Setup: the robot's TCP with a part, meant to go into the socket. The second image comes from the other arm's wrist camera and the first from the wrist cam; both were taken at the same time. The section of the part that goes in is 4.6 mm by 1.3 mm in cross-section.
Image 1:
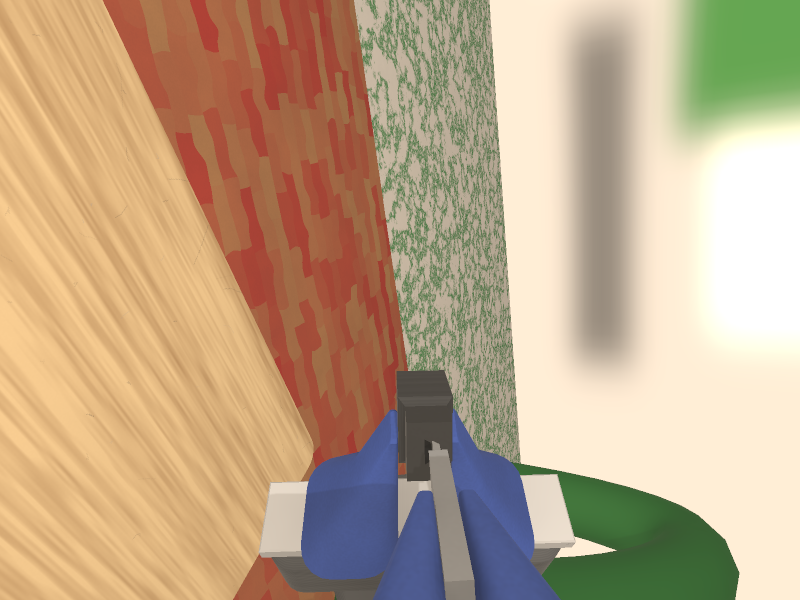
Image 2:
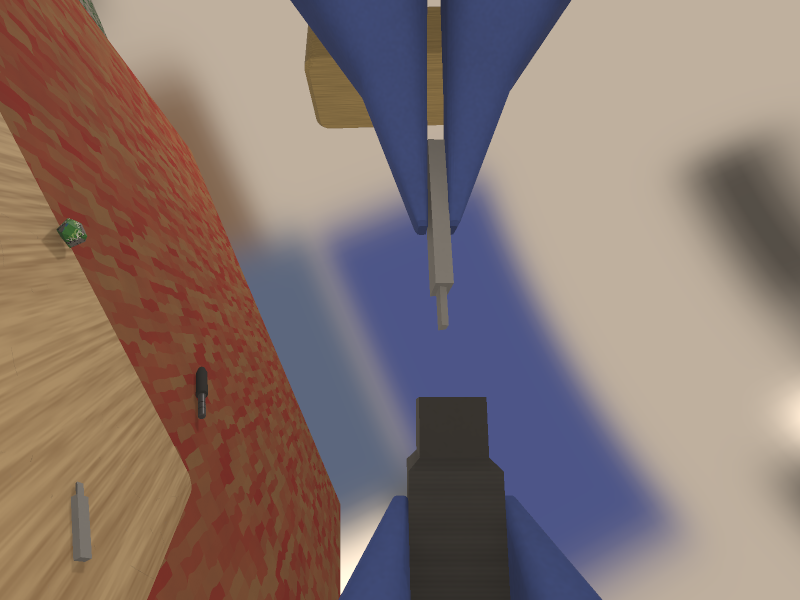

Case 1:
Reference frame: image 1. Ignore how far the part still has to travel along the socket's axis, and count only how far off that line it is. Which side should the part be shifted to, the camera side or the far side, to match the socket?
The far side, 6.7 mm.

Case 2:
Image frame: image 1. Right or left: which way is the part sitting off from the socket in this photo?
right

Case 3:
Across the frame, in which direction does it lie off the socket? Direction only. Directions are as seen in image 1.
right

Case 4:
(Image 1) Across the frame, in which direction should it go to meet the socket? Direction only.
left

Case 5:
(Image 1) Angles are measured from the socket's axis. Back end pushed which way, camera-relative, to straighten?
Away from the camera.

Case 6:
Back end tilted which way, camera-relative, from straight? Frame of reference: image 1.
Toward the camera.
